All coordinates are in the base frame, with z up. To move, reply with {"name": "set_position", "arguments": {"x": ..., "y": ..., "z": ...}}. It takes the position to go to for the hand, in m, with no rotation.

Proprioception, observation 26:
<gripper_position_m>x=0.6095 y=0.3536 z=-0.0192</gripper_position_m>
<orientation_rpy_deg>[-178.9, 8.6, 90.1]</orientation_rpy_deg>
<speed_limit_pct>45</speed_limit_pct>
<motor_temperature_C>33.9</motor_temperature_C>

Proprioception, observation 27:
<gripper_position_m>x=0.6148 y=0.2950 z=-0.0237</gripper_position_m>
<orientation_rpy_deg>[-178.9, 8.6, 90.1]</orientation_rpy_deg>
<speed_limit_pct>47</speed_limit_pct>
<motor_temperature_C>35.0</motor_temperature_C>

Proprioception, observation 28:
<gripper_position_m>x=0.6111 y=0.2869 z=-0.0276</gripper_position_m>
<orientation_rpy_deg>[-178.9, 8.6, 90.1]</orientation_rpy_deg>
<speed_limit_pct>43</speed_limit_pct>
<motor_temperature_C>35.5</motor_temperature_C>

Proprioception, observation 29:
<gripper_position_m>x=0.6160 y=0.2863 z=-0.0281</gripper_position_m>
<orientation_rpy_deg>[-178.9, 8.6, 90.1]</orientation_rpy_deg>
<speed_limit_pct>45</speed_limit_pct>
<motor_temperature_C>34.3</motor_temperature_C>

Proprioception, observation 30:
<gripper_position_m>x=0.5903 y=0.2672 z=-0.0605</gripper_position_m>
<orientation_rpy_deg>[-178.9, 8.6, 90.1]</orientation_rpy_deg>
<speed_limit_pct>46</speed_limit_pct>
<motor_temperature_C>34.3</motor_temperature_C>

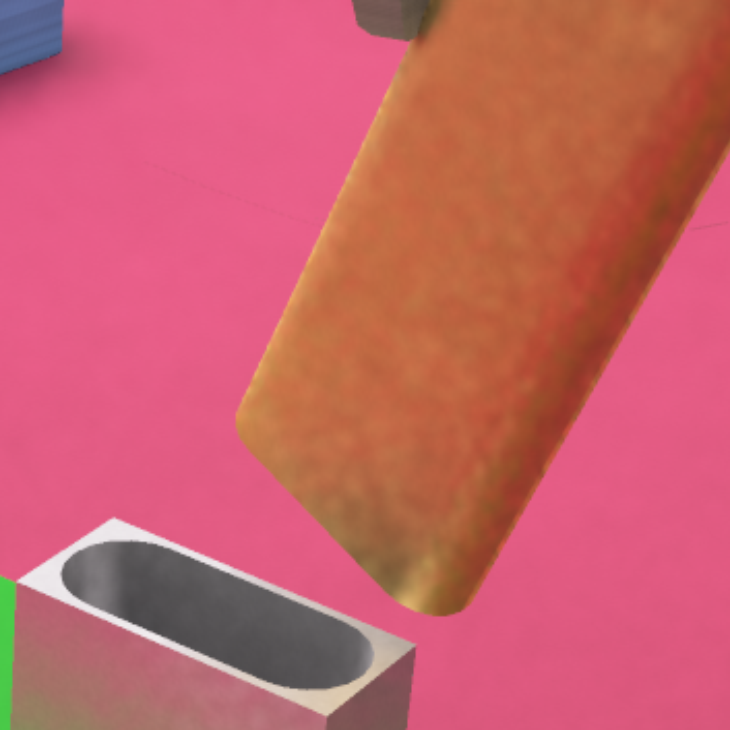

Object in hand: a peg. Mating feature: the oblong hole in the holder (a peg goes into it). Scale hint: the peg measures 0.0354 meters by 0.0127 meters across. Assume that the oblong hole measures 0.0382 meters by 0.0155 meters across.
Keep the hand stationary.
{"name": "set_position", "arguments": {"x": 0.5903, "y": 0.2672, "z": -0.0605}}
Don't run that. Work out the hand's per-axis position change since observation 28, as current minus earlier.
x=-0.0208 y=-0.0197 z=-0.0329
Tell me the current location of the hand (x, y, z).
x=0.5903 y=0.2672 z=-0.0605
